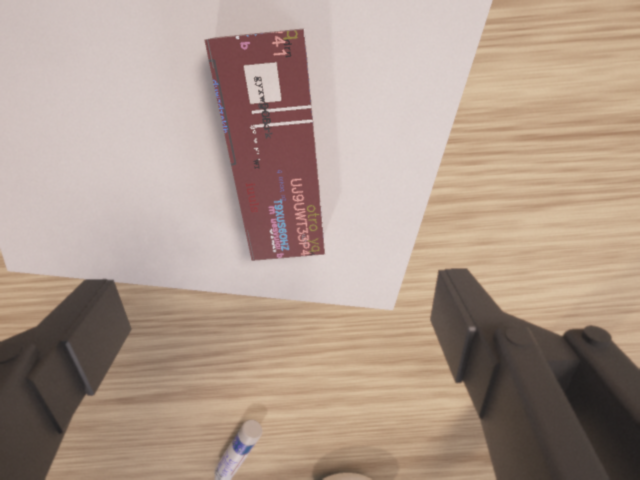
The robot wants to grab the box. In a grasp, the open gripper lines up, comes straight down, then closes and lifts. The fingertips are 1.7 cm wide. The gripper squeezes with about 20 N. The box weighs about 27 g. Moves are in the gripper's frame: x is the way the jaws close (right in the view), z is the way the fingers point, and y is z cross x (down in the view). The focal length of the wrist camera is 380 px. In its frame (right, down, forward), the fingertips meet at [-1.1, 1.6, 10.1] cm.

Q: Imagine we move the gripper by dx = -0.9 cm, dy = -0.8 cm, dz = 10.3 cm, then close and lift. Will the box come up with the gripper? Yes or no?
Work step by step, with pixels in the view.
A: Open fingertips: [188, 154] and [357, 150]
Their height above the table: 2.6 cm
Way in: clear.
Between the pads: nothing. They close 0.4 cm short of it.
Answer: No
